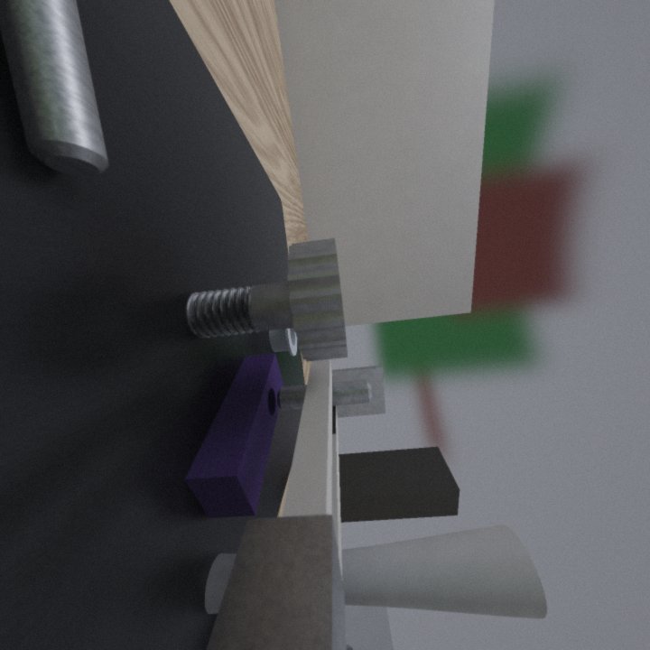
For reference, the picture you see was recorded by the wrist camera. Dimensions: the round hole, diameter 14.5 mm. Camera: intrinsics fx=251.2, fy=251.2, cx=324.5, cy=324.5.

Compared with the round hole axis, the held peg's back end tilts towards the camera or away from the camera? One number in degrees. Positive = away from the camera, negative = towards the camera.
0

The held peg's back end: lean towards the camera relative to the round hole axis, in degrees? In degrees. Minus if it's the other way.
0

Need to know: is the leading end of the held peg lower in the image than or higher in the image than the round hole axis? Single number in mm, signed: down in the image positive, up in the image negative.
-0.9
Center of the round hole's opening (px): (271, 401)
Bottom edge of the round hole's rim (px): (272, 415)
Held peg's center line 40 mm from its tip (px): (352, 392)
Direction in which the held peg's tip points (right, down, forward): [-0.99, 0.11, 0.06]
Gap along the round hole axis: 3.5 mm
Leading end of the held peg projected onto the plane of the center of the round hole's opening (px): (272, 399)
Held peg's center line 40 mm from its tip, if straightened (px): (352, 392)
